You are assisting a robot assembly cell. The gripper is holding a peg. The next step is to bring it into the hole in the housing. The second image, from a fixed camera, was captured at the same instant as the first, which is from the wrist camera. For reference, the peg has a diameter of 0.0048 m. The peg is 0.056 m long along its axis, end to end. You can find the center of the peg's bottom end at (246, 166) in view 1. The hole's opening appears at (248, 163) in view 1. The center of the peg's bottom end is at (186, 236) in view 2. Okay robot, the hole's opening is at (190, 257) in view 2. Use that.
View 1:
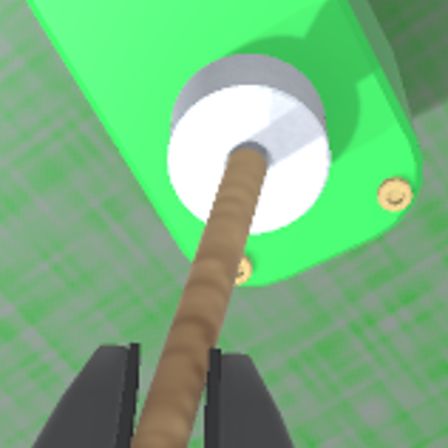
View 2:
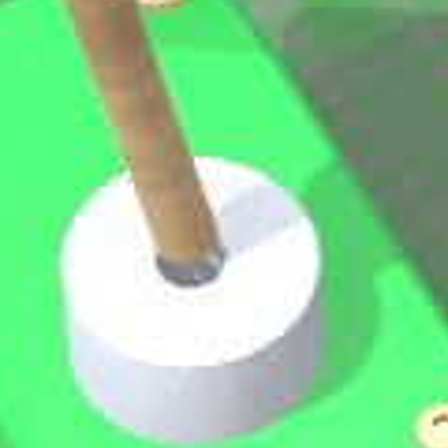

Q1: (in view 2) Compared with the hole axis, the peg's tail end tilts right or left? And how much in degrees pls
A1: Left, 9 deg
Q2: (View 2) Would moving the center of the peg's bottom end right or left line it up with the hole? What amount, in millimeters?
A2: Right, 0.2 mm
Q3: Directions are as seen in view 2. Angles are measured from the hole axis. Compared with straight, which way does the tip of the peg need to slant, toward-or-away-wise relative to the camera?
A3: Toward the camera
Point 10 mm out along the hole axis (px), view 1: (249, 200)
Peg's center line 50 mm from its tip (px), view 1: (163, 430)
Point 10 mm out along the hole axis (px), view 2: (185, 178)
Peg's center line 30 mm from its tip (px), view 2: (104, 12)
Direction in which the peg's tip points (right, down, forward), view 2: [0.20, 0.54, 0.82]
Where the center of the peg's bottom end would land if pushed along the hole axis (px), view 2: (187, 252)
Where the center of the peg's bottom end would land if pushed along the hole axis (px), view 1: (246, 159)
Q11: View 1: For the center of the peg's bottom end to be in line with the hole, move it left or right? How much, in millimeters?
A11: Right, 0.2 mm
